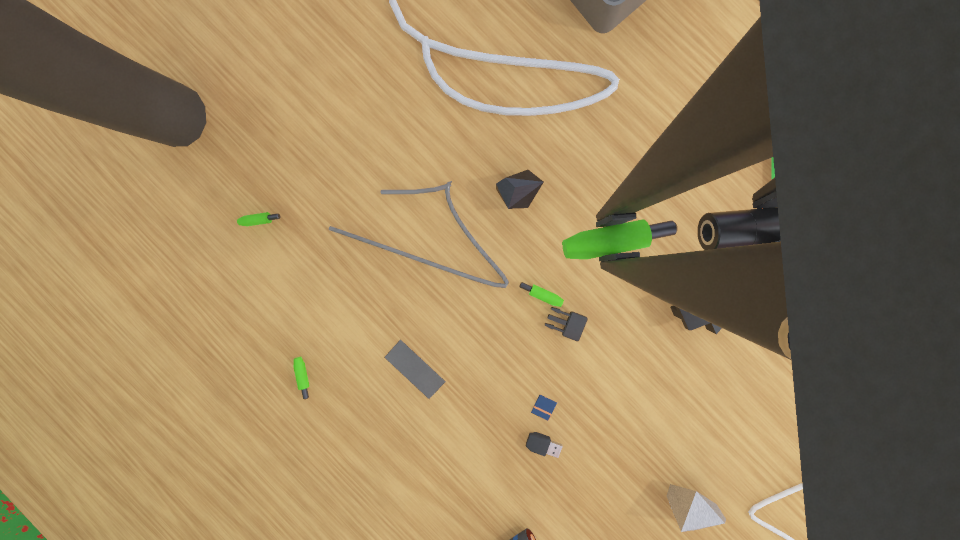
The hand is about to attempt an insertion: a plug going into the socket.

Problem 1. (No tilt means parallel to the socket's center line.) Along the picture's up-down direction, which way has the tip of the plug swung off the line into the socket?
Upward
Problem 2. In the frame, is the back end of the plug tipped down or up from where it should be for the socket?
down
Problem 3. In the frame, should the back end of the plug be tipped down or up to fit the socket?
up
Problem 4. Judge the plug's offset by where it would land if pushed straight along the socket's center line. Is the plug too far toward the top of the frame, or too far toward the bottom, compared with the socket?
Too far toward the top
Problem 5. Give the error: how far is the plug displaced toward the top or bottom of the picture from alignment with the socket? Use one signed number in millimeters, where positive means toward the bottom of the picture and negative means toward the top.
-3 mm
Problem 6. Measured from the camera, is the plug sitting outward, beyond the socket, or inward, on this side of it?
Outward
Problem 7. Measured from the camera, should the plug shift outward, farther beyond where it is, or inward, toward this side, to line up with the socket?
Inward
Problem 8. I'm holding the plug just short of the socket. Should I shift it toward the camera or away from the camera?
I should shift it toward the camera.
